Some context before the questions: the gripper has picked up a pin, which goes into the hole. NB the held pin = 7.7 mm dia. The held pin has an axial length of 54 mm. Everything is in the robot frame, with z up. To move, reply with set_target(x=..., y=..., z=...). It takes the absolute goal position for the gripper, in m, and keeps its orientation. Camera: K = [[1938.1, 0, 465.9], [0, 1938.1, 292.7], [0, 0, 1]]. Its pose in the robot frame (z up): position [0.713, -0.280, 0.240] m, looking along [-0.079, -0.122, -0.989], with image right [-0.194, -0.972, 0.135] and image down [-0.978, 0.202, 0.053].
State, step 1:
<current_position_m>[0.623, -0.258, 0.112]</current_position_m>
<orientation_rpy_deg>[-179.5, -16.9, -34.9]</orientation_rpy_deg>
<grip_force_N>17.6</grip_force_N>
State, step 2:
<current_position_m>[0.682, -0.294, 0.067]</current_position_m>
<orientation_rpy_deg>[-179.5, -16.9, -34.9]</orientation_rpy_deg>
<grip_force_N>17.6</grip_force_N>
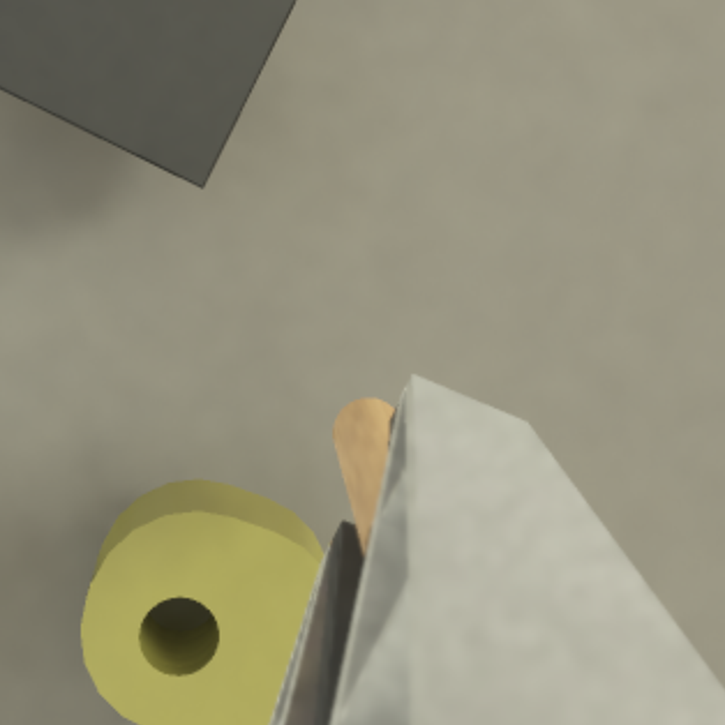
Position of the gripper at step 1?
[0.623, -0.258, 0.112]
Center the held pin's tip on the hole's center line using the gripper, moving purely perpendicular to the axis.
set_target(x=0.663, y=-0.269, z=0.067)
